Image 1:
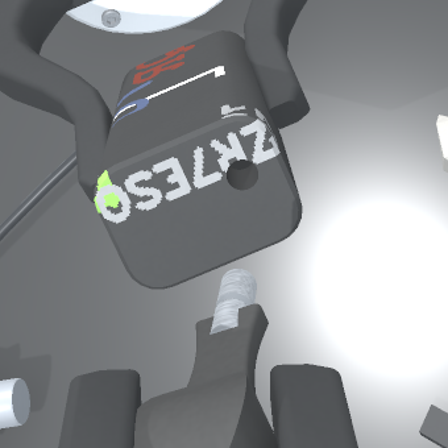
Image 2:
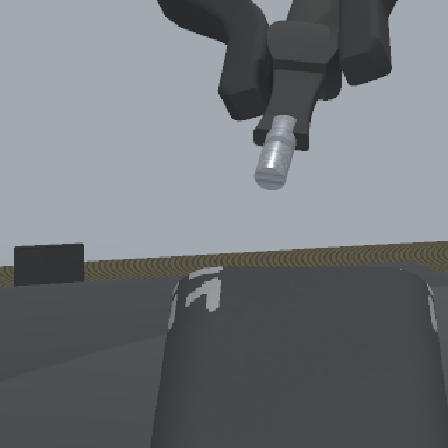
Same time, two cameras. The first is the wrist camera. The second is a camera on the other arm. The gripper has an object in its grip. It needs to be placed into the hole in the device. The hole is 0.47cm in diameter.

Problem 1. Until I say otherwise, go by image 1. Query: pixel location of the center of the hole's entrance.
[242, 174]

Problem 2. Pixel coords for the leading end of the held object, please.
[239, 284]

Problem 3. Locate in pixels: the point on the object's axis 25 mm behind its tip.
[212, 433]

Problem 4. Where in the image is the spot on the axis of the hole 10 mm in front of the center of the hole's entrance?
[246, 202]

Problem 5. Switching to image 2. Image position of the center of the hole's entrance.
[232, 316]

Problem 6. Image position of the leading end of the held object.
[269, 179]

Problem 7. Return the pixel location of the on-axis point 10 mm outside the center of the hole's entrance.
[237, 248]

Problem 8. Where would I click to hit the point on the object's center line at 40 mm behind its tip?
[318, 16]

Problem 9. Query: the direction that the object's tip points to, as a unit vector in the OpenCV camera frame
[-0.16, 0.59, -0.79]

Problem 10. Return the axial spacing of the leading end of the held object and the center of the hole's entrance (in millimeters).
25.0 mm

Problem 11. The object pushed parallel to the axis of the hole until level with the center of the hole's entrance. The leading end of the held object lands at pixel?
[262, 332]

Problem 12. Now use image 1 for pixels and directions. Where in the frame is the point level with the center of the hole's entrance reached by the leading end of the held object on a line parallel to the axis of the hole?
[229, 199]

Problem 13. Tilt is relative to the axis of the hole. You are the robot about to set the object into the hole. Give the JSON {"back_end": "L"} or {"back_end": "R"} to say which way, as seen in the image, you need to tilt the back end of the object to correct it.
{"back_end": "R"}

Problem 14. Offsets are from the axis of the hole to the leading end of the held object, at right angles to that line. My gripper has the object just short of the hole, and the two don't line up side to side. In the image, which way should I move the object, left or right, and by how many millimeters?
Right, 2.3 mm

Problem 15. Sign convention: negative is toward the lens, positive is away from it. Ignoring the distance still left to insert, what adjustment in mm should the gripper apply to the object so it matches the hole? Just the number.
-3.5

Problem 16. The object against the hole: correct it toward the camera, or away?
toward the camera

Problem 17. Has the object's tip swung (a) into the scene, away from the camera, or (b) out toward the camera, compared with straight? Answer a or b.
b

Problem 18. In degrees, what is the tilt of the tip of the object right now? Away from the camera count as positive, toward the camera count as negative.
-3°
